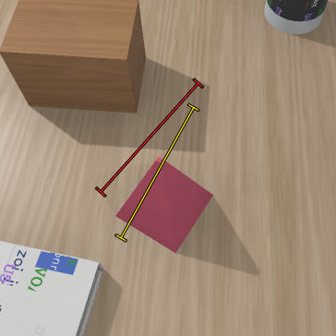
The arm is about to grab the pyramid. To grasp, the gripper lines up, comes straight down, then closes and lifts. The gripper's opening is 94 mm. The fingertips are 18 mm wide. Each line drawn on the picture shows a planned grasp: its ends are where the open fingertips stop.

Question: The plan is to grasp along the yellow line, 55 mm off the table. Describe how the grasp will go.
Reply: It's held firmly, and lifts cleanly.
